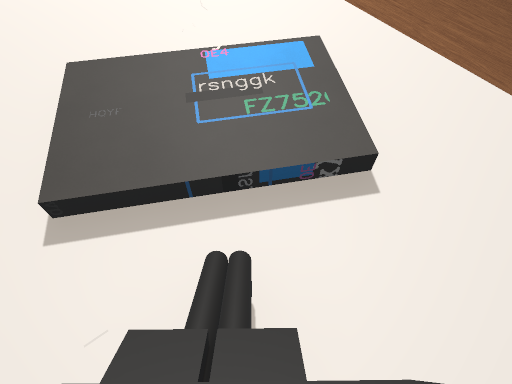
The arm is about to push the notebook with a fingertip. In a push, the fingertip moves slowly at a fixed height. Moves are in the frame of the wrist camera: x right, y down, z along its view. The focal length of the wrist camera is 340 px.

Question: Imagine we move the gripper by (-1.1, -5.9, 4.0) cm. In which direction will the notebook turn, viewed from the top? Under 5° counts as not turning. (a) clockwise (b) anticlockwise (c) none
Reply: c

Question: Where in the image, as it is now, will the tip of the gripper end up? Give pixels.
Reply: (212, 136)

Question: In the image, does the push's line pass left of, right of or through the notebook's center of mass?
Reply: Through it

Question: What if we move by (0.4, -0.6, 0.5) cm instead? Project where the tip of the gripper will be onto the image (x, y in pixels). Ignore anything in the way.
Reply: (240, 255)

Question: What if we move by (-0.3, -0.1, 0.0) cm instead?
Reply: (222, 270)
